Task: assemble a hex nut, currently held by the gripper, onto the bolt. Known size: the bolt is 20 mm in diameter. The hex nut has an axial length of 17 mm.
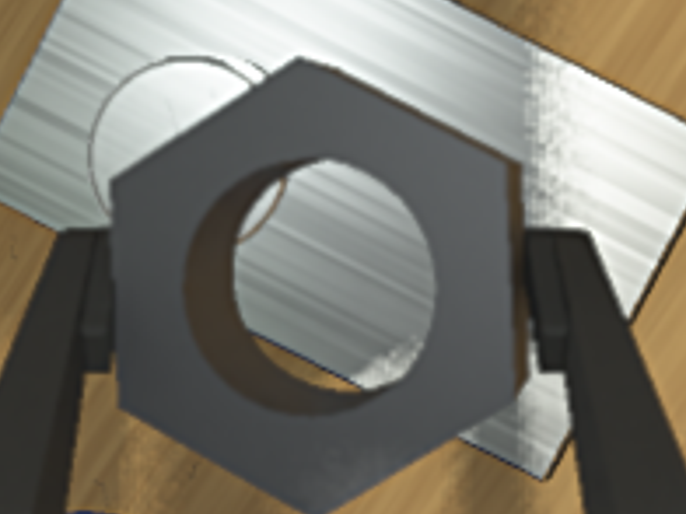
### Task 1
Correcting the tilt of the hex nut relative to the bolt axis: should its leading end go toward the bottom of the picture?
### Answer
no
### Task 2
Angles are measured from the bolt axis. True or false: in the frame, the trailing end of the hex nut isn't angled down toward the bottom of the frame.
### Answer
True
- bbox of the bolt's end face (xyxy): [92, 63, 282, 252]
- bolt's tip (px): (187, 158)
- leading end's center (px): (345, 274)
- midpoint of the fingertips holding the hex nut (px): (324, 245)
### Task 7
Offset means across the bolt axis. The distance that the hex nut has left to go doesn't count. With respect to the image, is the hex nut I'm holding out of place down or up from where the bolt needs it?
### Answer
down
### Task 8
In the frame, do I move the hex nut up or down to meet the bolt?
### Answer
up
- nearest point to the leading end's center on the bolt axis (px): (177, 165)
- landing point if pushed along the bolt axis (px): (344, 259)
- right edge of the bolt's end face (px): (283, 158)
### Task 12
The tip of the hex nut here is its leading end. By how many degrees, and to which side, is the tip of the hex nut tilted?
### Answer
11° to the right
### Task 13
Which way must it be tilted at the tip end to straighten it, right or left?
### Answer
left
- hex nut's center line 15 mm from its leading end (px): (312, 286)
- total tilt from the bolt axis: 12 deg
